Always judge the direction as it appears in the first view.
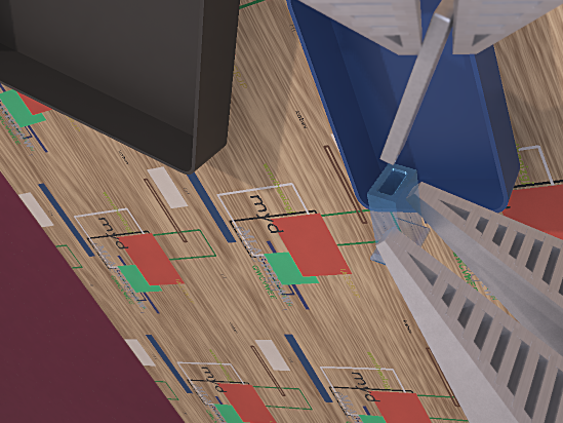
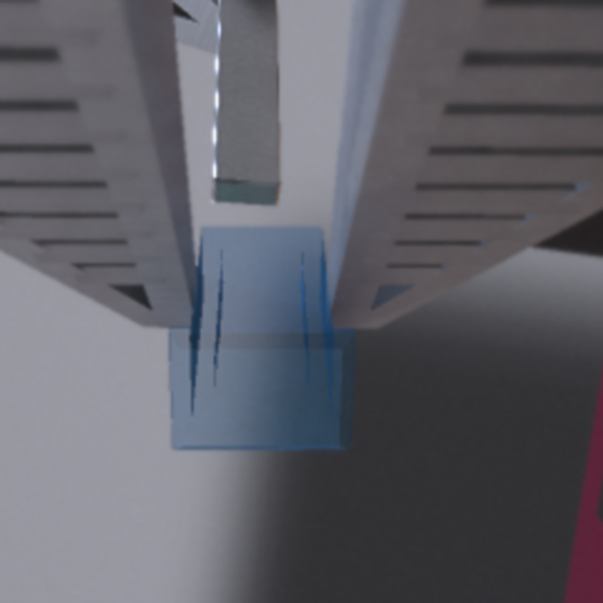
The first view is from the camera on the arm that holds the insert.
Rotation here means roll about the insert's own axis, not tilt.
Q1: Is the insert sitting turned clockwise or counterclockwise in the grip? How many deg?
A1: 20.5 degrees clockwise

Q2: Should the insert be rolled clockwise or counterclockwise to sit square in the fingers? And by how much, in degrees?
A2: 20.5 degrees counterclockwise
